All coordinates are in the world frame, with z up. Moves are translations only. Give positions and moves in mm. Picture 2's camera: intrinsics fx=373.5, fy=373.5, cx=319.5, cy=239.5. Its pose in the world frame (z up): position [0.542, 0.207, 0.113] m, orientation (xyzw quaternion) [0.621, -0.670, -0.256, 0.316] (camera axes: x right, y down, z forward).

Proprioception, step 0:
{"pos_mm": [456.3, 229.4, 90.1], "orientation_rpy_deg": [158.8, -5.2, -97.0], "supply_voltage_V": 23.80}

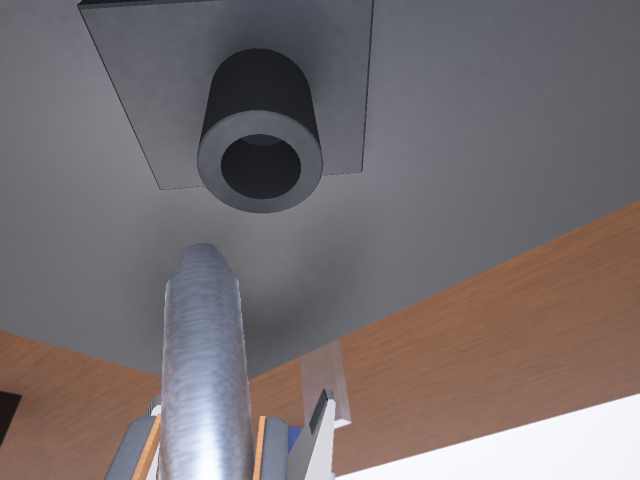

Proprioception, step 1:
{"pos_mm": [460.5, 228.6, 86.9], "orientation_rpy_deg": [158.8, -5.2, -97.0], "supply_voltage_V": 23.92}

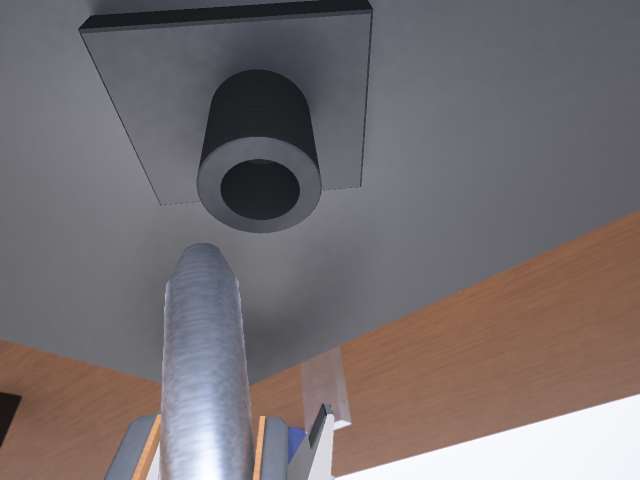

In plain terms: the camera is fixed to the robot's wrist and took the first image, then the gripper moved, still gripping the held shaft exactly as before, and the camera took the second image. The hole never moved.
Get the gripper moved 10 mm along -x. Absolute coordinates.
[450.5, 228.6, 86.9]
